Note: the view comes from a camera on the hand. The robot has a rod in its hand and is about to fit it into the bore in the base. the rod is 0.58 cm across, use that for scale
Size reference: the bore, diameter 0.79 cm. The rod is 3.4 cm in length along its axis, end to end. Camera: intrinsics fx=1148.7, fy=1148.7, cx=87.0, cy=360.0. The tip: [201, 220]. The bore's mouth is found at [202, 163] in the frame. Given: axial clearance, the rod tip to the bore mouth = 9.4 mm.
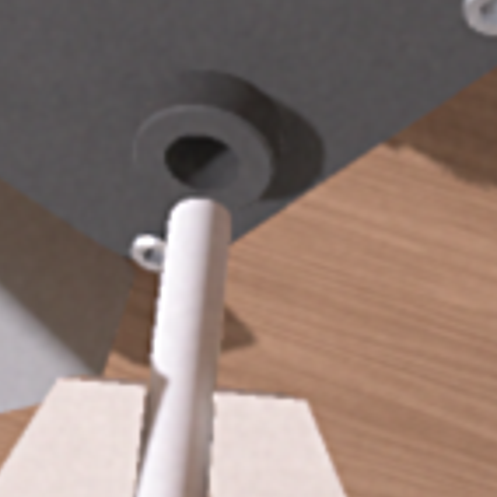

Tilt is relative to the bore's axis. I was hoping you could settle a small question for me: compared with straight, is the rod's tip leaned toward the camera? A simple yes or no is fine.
No
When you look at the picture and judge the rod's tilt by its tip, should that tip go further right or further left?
The tip should go further right.
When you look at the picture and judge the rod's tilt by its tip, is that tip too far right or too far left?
The tip is too far left.
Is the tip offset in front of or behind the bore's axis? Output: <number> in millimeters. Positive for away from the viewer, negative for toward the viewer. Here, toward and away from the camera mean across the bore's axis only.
-2.3
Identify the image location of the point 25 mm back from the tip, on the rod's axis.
[176, 441]
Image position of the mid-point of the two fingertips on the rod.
[180, 394]
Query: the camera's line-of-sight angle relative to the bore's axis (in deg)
46.0 deg
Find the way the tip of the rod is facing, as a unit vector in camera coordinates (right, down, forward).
[0.14, -0.79, 0.59]
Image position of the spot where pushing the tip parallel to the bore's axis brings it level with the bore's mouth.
[221, 151]
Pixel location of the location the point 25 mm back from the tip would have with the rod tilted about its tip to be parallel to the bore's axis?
[137, 440]
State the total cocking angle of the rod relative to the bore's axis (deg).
7.7 deg
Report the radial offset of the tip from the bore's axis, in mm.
2.7 mm
